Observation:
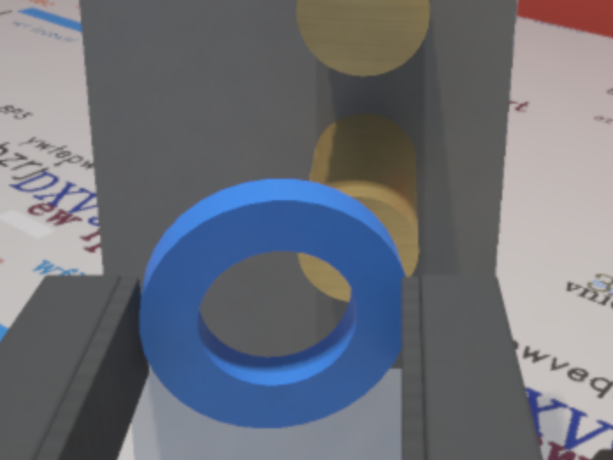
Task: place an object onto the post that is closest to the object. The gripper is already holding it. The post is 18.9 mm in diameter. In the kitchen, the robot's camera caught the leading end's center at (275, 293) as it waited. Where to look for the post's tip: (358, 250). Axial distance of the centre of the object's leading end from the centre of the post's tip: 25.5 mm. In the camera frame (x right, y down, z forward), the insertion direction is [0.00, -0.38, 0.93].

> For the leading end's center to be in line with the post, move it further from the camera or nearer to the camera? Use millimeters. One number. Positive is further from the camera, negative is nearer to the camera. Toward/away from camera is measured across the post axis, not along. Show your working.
Leading end at (275, 293), post at (358, 250)
Gap along the axis ≈ 25.5 mm
Pushed straight on, it lands at (294, 202)
Its miss has a component of 40.0 px nearer to the camera
Scale that way ≈ 5.72 px/mm
Offset = 40.0 / 5.72 = 7.0 mm
=> 7.0
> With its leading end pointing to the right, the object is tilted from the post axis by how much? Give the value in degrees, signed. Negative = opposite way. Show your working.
Leading end at (275, 293)
10 mm back along its center line: (280, 339)
If it were straight, that would be at (266, 338)
The difference has a component of 14.2 px to the right
At about 8.33 px/mm, that's 14.2 / 8.33 = 1.7 mm
Its tail end leans asin(1.7 / 10) = 10° that way, so its leading end points to the left
=> -10
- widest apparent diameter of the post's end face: 121 px
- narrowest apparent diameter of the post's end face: 105 px
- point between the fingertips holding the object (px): (273, 324)
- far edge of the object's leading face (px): (263, 399)
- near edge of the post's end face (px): (366, 197)
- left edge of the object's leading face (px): (142, 289)
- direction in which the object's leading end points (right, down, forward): [-0.17, -0.39, 0.91]
